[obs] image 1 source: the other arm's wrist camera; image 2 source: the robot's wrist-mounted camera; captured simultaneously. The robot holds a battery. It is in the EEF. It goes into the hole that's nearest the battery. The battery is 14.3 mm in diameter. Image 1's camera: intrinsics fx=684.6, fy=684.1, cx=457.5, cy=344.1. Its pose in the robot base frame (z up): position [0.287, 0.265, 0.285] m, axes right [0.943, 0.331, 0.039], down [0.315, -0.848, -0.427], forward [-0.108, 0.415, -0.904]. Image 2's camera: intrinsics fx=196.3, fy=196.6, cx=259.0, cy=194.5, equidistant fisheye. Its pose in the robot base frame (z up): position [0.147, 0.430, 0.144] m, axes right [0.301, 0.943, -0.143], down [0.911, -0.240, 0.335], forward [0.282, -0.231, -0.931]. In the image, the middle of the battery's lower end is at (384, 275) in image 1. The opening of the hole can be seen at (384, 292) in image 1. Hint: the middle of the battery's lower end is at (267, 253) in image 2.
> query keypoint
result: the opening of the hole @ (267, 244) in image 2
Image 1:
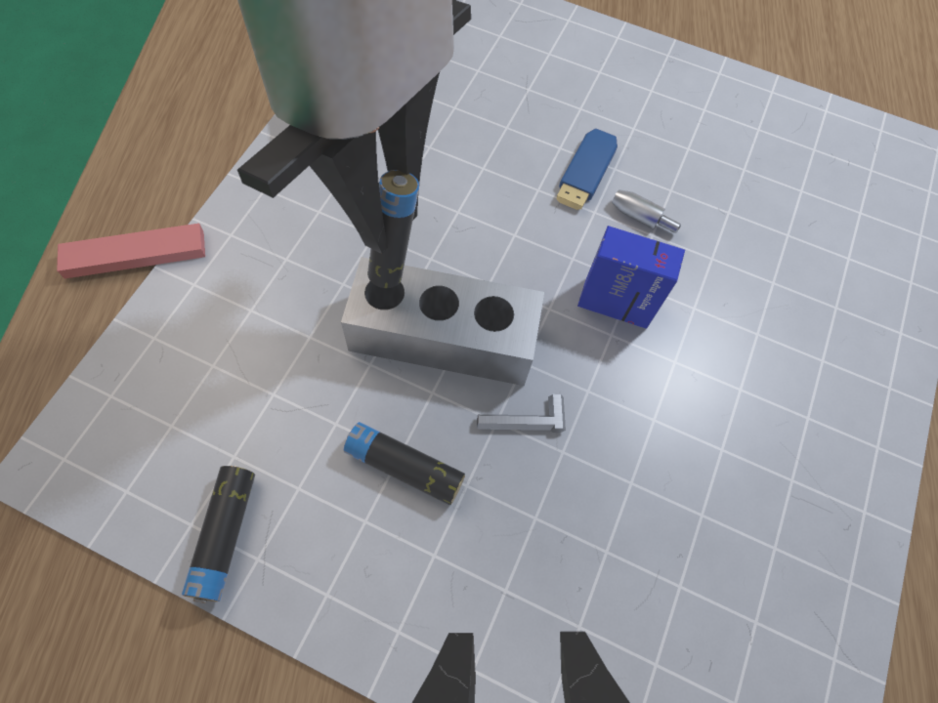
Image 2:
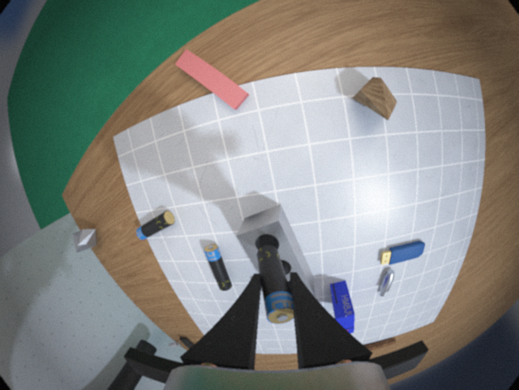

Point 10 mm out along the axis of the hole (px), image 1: (383, 280)
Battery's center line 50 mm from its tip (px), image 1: (399, 182)
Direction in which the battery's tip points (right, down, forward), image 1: [-0.19, 0.58, 0.79]
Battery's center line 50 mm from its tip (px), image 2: (282, 316)
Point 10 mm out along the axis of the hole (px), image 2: (265, 252)
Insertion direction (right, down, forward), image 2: [0.14, -0.34, 0.93]
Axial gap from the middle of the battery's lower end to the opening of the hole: 11.6 mm
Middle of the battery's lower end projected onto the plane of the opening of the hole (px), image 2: (269, 244)
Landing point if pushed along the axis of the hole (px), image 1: (386, 289)
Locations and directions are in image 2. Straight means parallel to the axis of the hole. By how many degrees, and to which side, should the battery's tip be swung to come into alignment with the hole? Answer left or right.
14 degrees, right
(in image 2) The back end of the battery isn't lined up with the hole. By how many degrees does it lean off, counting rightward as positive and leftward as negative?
+14°
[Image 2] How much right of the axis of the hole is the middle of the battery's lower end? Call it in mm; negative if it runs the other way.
1.4
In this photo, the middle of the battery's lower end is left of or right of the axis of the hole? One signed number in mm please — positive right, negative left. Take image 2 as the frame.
1.4
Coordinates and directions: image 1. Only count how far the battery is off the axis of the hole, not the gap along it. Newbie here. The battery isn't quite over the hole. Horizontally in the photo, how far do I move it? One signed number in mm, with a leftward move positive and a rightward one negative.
+0.8 mm
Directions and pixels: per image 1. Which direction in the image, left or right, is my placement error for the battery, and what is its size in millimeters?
Right, 0.8 mm
